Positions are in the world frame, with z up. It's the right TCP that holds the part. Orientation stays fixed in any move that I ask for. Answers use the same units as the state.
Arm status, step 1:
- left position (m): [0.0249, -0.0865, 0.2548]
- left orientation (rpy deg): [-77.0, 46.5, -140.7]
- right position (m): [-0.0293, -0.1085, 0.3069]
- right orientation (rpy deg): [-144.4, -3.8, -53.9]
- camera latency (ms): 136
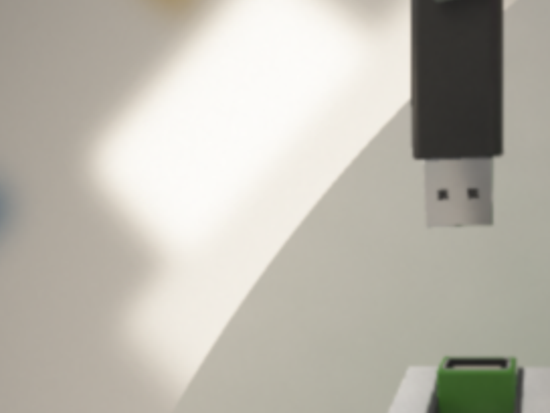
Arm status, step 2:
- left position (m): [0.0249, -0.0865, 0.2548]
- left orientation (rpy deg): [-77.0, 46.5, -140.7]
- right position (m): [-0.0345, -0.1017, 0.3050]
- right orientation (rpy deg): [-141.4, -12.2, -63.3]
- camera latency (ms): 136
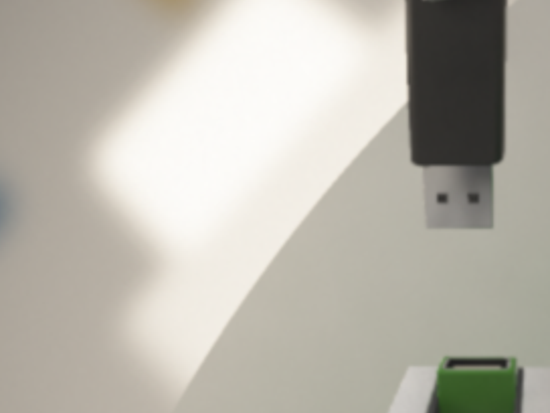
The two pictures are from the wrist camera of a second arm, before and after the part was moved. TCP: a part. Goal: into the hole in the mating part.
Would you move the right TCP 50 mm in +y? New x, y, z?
[-0.0345, -0.0517, 0.3050]
